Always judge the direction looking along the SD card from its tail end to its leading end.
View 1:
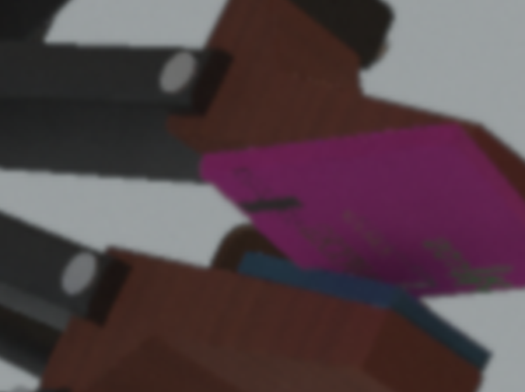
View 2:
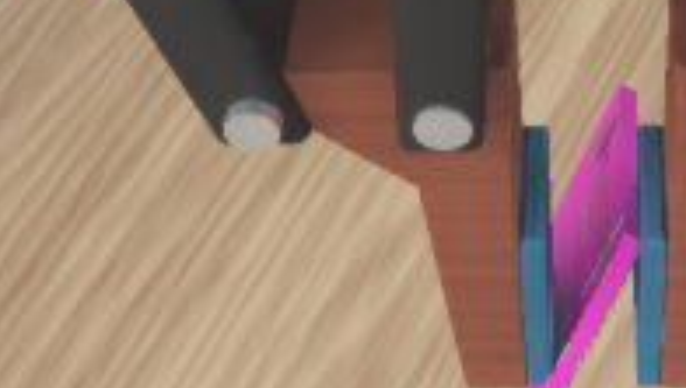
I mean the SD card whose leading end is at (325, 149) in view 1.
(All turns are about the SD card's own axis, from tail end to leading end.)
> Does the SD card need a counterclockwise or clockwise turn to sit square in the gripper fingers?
Counterclockwise
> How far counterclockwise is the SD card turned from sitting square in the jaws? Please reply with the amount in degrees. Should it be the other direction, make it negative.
-24
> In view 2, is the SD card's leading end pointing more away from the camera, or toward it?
Away
